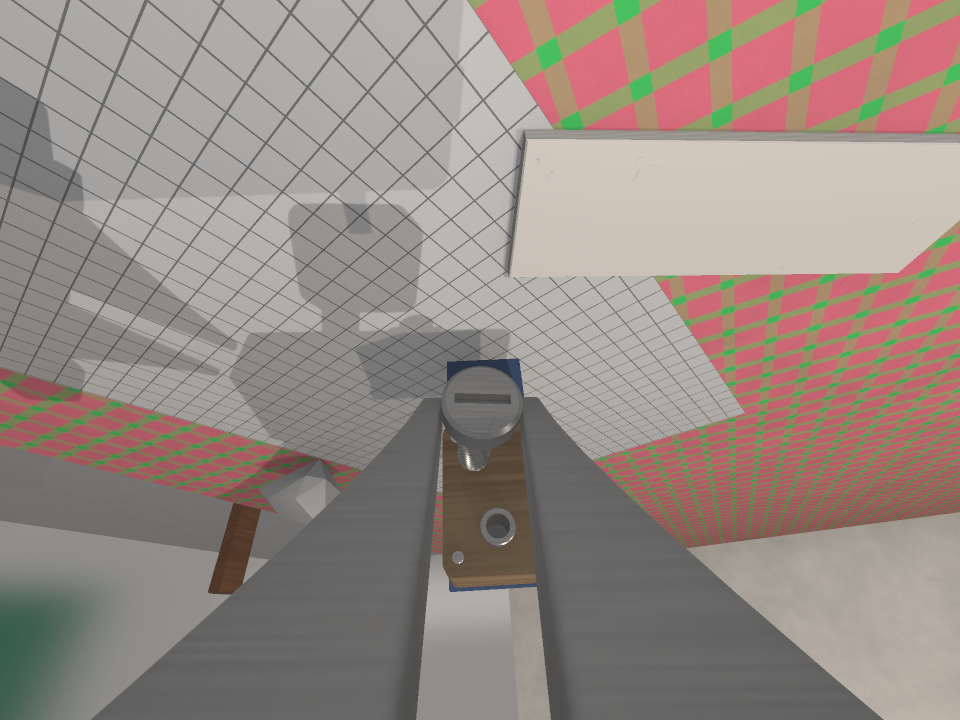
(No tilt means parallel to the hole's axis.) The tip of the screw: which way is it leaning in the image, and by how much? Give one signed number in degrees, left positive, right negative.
4°
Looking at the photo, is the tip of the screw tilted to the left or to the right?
To the left.
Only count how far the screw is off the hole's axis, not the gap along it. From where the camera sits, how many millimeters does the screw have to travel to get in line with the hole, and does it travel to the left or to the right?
7.8 mm, to the right
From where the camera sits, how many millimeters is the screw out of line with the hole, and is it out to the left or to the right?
7.8 mm, to the left
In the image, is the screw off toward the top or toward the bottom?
Top
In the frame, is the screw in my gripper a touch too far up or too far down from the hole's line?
up
